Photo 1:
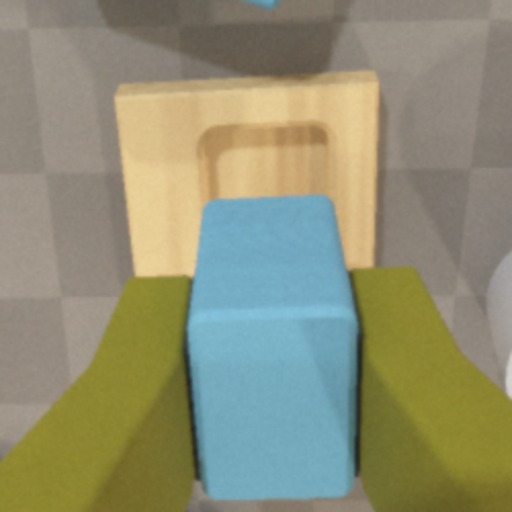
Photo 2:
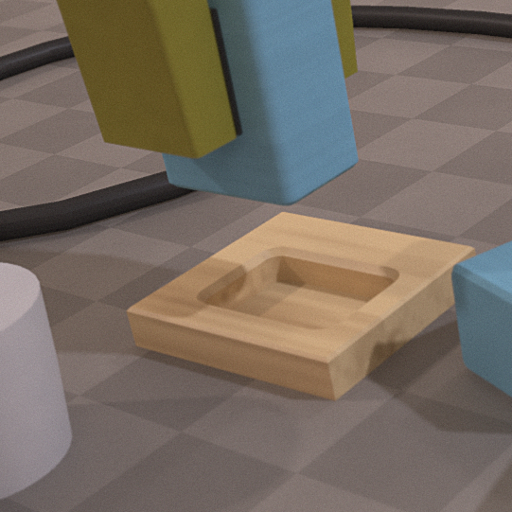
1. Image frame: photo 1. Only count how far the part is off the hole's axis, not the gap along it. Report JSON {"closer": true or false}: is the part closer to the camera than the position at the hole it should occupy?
{"closer": false}

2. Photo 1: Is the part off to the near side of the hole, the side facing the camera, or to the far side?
far
